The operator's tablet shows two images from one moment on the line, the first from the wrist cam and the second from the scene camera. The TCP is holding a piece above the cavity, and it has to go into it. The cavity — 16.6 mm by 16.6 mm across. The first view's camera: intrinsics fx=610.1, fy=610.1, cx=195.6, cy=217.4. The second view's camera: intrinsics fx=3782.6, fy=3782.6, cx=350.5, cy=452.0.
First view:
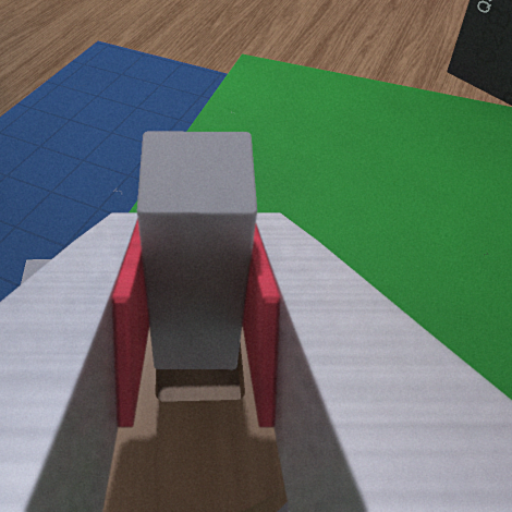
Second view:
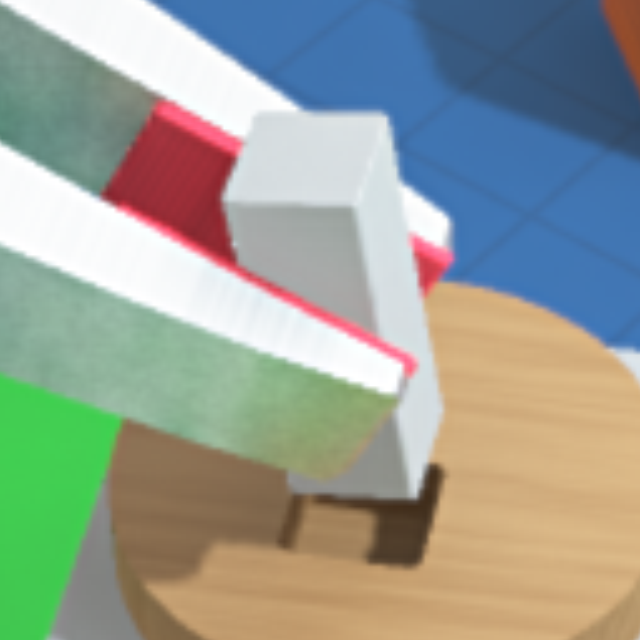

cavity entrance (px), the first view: (199, 361)
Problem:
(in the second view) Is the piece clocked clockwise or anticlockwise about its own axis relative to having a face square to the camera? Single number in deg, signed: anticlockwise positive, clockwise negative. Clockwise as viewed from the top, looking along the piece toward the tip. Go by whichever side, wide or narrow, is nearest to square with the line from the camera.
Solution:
-22
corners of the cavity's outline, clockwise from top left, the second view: (306, 446), (447, 465), (420, 570), (275, 550)
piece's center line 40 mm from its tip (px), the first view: (196, 186)
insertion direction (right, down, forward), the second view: [0.02, 0.70, 0.71]
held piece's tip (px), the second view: (366, 450)
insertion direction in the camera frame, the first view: [0.00, 0.72, 0.69]
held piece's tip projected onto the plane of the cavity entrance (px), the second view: (368, 503)
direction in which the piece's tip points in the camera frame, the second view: [0.15, 0.71, 0.69]
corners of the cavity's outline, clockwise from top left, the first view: (156, 327), (238, 325), (245, 399), (155, 401)
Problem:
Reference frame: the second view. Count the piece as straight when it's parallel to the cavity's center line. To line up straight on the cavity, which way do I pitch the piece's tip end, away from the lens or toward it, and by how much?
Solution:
Away from the lens, 2°
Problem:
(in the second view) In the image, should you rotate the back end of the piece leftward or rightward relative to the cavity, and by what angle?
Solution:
Rightward, 7°
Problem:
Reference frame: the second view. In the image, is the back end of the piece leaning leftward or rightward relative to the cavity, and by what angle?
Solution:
Leftward, 7°
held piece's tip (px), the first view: (195, 332)
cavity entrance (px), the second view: (362, 507)
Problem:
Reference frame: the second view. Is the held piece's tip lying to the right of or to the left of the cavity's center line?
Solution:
right
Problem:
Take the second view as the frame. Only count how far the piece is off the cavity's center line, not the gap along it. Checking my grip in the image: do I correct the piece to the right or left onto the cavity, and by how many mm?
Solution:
Left, 1 mm
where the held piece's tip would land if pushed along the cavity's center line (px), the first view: (195, 359)
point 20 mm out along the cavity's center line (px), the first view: (199, 295)
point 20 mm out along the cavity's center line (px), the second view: (358, 381)
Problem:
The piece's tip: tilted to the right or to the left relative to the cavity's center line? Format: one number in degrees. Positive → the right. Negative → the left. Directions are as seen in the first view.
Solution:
0
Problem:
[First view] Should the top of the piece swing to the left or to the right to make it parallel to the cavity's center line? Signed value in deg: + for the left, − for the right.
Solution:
0
